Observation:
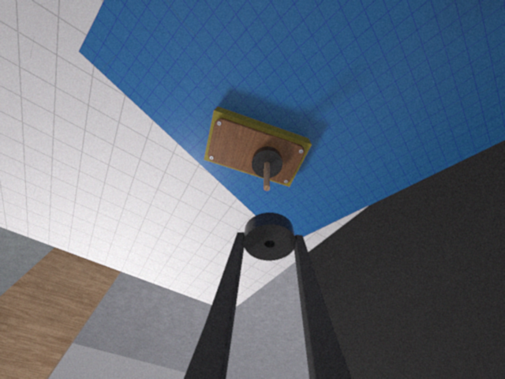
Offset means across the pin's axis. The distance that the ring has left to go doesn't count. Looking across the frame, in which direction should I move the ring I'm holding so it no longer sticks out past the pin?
To the left.

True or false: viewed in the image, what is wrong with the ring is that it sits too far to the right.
True

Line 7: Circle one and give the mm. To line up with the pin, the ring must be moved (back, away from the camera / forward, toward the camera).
Forward, toward the camera, 2.3 mm

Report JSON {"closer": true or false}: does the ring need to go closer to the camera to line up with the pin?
{"closer": true}
